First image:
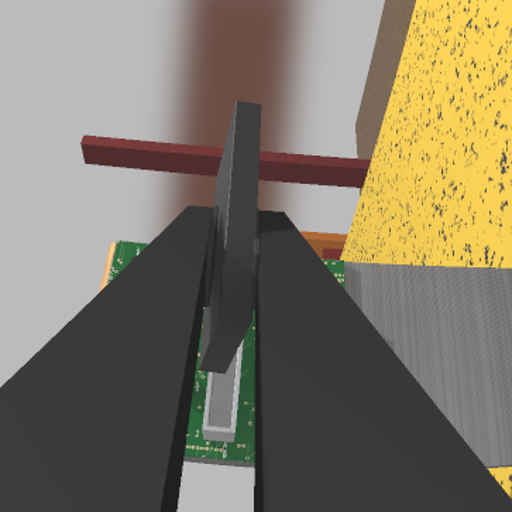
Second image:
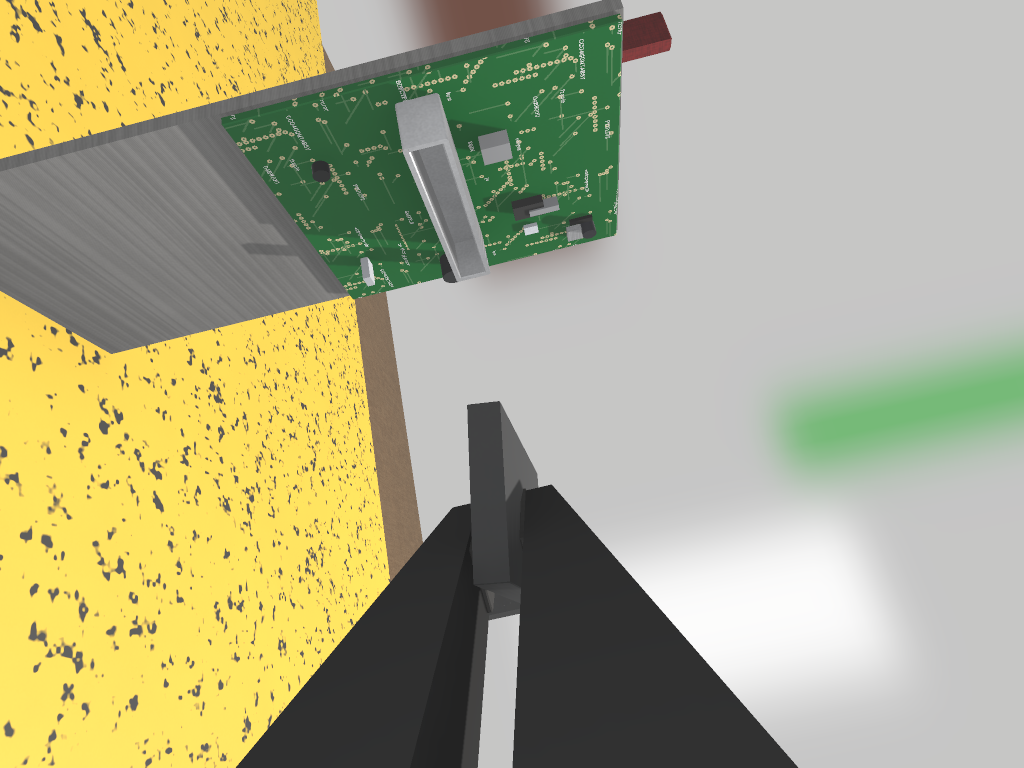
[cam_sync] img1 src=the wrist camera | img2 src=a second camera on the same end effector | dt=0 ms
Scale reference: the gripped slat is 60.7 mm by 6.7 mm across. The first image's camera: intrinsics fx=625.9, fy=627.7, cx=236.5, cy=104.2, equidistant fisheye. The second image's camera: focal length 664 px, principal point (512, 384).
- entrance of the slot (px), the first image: (226, 348)
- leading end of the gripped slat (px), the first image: (220, 268)
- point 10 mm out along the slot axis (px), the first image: (227, 338)
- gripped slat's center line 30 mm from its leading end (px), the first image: (239, 209)
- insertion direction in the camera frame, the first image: [-0.04, 0.70, 0.71]
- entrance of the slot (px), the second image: (453, 221)
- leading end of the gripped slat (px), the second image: (508, 444)
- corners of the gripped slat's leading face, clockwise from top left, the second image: (467, 404), (500, 400), (537, 472), (513, 475)
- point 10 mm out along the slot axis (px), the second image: (458, 250)
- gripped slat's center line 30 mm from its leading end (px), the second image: (515, 572)
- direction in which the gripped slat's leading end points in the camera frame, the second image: [-0.06, -0.93, 0.37]
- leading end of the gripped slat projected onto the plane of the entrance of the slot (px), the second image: (459, 207)
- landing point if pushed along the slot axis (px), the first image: (217, 361)

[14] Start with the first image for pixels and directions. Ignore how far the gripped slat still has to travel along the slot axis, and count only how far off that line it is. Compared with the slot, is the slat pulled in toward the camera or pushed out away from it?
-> Pulled in

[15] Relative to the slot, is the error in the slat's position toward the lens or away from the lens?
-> Toward the lens

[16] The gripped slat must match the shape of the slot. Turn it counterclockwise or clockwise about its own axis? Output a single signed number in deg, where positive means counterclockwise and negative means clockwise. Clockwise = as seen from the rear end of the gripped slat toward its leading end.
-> -1

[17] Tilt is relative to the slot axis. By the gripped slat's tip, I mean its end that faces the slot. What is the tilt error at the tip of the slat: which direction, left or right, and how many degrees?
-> Left, 8°

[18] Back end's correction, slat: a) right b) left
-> b

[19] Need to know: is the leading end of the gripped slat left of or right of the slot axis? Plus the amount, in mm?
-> left, 3.4 mm

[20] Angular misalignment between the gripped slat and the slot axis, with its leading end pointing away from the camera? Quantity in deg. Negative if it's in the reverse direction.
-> +1

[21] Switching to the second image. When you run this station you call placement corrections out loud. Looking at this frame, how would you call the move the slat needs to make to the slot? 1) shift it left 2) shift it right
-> 1
